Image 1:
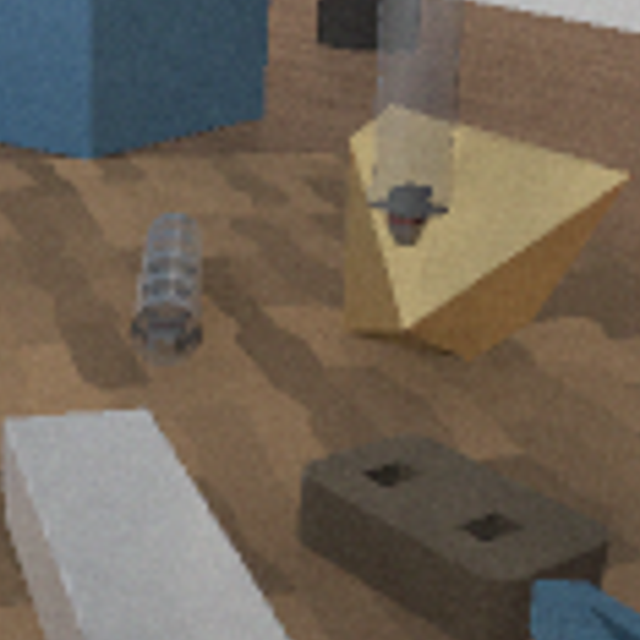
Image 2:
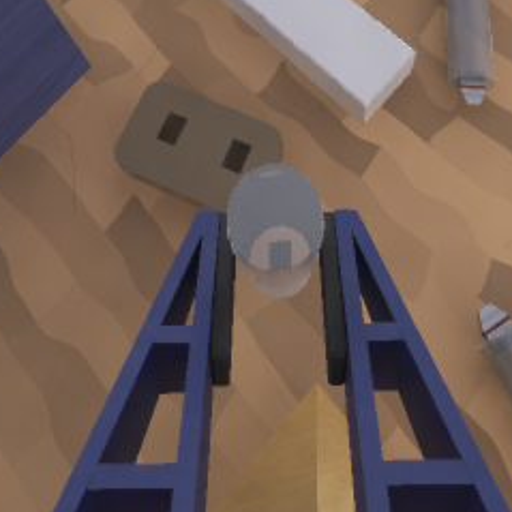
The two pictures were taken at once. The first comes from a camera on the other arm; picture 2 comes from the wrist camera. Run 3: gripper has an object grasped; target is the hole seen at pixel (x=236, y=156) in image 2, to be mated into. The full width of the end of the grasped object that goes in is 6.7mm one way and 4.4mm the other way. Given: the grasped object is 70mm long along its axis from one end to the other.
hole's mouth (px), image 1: (392, 474)
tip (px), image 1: (405, 244)
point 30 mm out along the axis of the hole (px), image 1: (413, 265)
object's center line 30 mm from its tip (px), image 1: (420, 48)
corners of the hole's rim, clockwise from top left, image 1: (359, 473), (399, 461), (425, 474), (386, 488)
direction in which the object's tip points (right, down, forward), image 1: [-0.03, 0.94, 0.34]
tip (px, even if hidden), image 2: (280, 264)
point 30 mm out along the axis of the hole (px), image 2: (224, 118)
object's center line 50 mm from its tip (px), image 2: (277, 235)
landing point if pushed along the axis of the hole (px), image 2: (284, 279)
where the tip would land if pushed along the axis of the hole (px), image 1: (392, 391)

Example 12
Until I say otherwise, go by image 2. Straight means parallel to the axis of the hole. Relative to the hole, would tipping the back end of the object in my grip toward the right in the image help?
No

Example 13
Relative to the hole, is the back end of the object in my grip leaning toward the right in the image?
Yes

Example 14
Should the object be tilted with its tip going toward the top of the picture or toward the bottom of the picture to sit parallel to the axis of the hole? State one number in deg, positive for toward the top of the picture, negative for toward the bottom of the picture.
-3

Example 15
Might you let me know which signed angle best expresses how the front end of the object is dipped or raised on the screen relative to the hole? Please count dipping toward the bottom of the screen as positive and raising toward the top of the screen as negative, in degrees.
-3°

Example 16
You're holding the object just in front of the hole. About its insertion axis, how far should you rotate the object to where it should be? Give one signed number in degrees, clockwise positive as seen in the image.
+24°

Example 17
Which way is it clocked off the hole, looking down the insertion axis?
Counterclockwise

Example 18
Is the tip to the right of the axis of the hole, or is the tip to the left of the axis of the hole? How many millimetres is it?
right, 12.2 mm

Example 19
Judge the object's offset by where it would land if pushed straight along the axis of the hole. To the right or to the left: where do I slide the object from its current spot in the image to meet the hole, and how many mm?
To the left, 12.2 mm

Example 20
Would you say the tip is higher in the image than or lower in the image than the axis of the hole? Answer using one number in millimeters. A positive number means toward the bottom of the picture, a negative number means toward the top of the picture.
28.4

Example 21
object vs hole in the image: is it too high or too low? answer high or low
low
